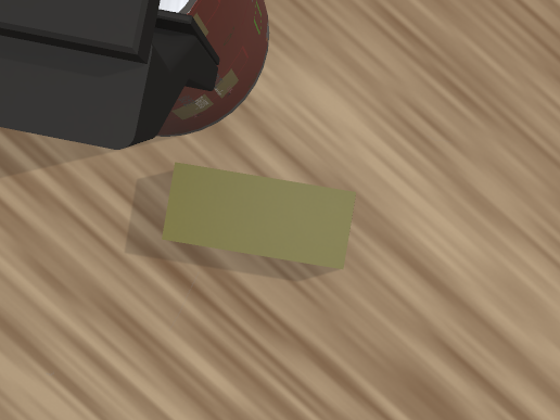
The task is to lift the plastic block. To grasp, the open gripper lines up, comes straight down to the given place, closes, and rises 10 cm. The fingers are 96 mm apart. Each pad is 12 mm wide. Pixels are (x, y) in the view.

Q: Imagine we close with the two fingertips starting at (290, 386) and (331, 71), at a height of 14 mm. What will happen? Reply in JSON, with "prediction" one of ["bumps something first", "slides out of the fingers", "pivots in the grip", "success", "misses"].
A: {"prediction": "success"}
